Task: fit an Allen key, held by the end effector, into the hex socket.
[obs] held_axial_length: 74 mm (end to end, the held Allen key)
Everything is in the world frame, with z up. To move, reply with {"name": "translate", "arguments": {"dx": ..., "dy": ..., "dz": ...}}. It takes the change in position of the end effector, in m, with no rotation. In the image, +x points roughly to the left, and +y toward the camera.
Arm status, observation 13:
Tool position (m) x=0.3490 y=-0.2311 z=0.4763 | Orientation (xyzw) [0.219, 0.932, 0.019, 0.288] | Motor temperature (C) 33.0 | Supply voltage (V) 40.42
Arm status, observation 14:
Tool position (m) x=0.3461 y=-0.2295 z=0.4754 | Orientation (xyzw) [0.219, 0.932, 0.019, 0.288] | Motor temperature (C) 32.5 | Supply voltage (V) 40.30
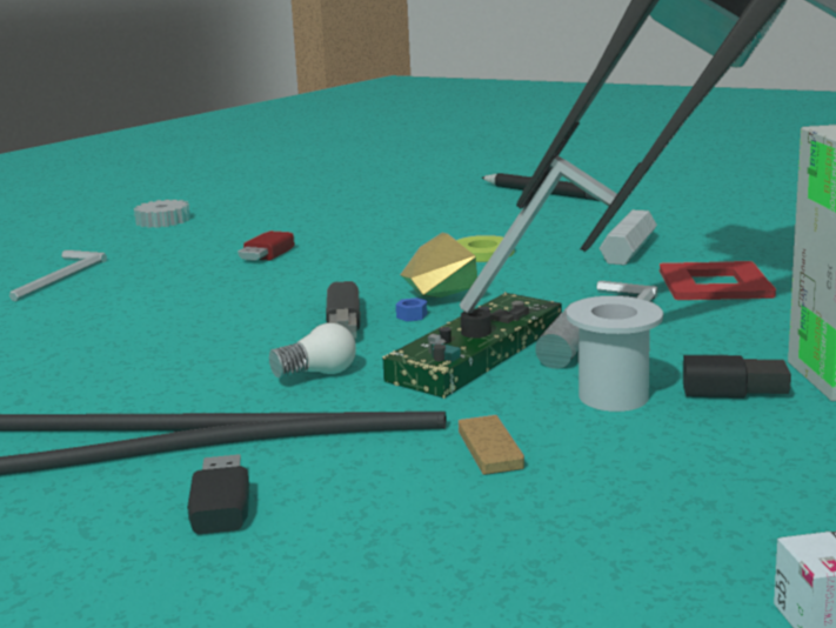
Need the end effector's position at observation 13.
x=0.3490 y=-0.2311 z=0.4763
